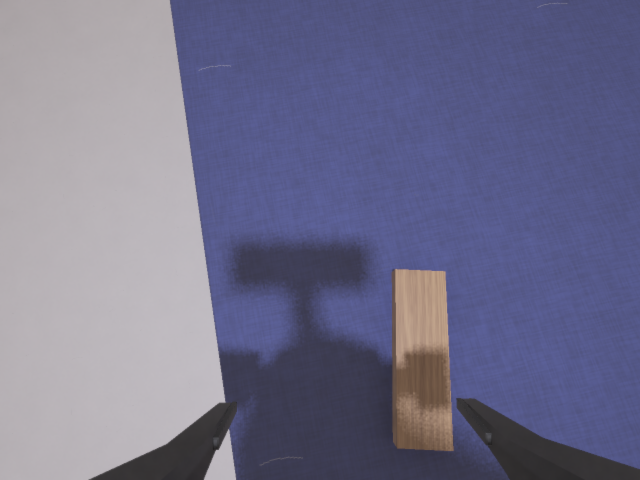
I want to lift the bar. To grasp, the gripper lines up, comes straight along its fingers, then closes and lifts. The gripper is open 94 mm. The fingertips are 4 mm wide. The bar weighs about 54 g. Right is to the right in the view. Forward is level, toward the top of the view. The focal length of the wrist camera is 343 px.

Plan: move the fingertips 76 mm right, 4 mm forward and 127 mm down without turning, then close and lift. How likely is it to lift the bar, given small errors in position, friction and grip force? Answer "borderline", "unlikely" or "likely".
borderline
